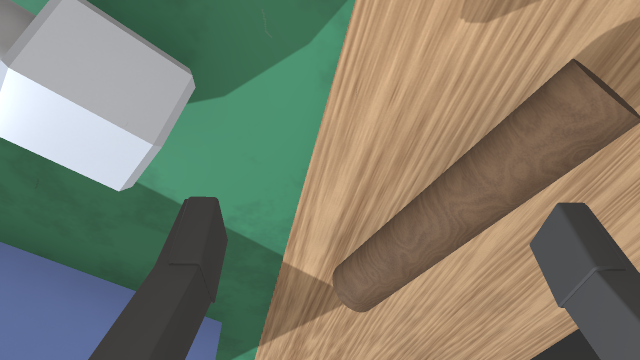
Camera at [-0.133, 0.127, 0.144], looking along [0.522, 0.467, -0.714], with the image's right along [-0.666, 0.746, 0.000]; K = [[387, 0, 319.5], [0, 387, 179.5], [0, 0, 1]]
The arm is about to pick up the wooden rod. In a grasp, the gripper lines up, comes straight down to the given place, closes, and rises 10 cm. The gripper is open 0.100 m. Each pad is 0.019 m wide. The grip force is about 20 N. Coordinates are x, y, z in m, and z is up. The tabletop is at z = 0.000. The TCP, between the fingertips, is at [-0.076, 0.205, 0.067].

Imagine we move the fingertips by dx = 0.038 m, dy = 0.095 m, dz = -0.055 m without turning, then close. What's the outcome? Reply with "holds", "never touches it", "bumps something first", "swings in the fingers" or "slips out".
holds
